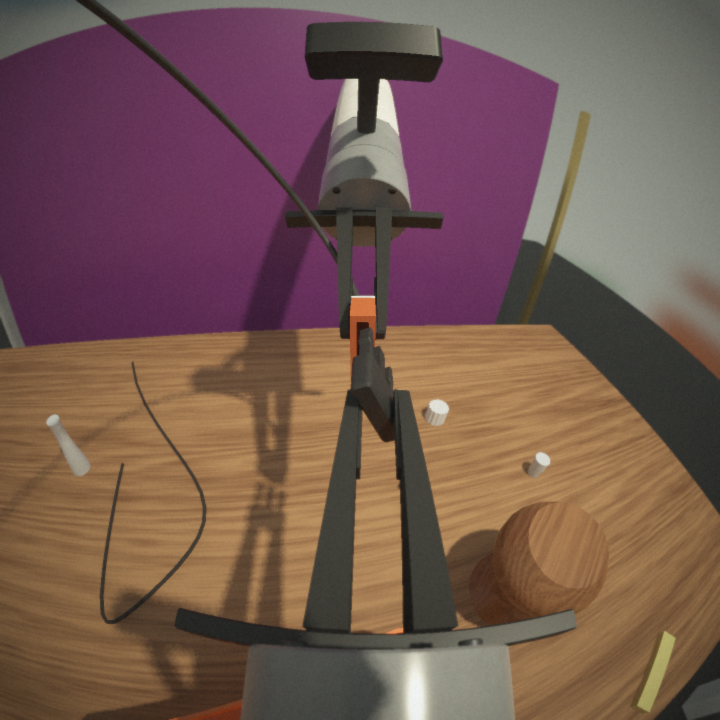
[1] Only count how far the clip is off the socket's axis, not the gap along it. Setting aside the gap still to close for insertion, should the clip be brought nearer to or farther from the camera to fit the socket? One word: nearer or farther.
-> farther
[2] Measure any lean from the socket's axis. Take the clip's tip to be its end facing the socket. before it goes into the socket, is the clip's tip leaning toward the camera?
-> yes
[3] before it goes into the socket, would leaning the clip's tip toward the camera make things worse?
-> yes
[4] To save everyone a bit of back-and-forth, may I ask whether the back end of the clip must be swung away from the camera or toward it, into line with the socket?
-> Toward
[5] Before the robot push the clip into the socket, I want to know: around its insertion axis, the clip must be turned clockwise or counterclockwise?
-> Clockwise
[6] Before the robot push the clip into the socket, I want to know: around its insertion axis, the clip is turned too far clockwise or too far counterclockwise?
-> Too far counterclockwise
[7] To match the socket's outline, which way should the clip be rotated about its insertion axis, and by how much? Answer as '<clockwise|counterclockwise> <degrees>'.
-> clockwise 23
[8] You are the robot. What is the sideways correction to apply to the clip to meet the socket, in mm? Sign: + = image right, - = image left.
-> -6 mm
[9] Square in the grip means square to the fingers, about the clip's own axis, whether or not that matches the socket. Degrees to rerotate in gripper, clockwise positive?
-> +23°
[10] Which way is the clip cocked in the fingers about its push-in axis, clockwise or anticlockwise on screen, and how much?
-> anticlockwise, 23°
